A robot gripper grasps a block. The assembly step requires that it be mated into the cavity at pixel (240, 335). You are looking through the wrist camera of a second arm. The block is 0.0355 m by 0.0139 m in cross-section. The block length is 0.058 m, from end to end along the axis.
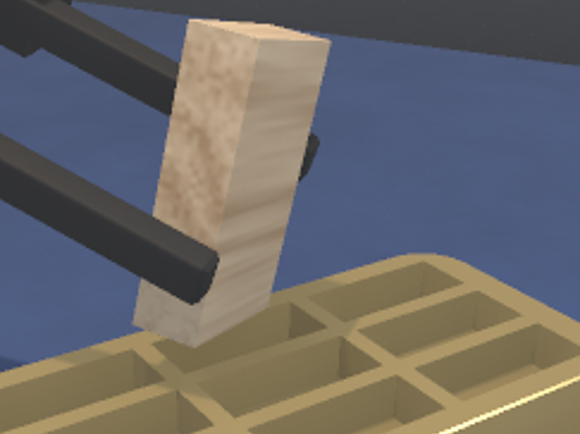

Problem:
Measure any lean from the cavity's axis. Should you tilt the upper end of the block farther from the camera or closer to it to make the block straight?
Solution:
closer
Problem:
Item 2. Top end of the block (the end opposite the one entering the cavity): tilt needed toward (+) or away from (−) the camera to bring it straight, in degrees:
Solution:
8°
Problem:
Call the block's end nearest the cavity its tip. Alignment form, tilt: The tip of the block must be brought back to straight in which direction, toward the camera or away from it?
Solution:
The tip must be brought back 8° away from the camera.
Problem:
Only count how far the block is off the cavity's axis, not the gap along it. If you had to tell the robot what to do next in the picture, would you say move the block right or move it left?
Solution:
I'd say move it right.
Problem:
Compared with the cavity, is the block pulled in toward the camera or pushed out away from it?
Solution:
Pulled in
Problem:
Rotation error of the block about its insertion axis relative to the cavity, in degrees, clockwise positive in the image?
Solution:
-31
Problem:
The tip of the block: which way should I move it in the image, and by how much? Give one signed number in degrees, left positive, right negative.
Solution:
-12°
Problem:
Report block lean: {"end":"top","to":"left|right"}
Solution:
{"end":"top","to":"right"}
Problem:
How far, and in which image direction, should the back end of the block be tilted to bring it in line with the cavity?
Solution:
12° to the left
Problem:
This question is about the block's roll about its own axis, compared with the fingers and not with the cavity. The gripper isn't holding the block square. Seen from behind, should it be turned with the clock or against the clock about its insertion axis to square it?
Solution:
It should be turned against the clock.
